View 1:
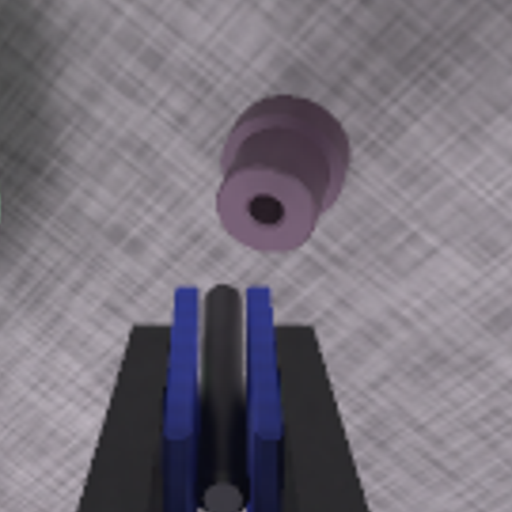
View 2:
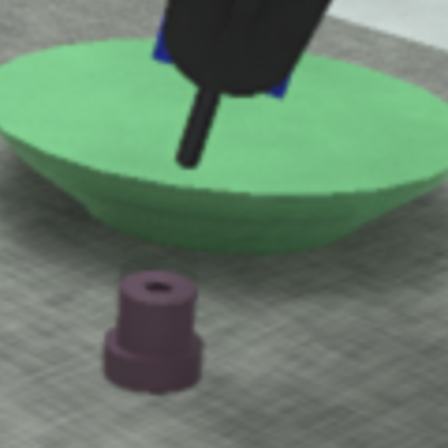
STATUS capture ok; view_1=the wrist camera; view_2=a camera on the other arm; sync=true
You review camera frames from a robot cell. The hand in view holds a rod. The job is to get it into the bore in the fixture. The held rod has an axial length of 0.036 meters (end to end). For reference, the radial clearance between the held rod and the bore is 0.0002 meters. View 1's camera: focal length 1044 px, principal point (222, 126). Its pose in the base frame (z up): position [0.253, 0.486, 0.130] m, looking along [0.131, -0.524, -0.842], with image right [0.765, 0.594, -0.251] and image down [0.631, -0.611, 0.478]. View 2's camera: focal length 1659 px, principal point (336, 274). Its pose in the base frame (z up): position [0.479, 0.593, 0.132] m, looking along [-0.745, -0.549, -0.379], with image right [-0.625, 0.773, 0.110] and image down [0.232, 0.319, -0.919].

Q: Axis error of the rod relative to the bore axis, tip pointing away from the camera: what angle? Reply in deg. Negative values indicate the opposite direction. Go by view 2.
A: 16

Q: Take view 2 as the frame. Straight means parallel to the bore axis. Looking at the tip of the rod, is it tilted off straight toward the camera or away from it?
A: Away

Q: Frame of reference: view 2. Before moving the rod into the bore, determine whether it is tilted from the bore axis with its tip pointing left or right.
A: left

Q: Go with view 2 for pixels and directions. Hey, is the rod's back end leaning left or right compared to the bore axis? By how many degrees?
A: right, 11 degrees
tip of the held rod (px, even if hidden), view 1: (222, 299)
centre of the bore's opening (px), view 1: (265, 211)
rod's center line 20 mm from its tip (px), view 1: (222, 395)
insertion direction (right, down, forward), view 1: [0.25, -0.48, 0.84]
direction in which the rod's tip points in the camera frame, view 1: [0.00, -0.29, 0.96]
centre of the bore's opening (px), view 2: (158, 285)
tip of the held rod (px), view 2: (186, 164)
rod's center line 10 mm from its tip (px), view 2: (201, 116)
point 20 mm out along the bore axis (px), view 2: (166, 177)
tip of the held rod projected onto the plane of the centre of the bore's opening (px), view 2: (176, 287)
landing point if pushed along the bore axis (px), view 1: (266, 192)
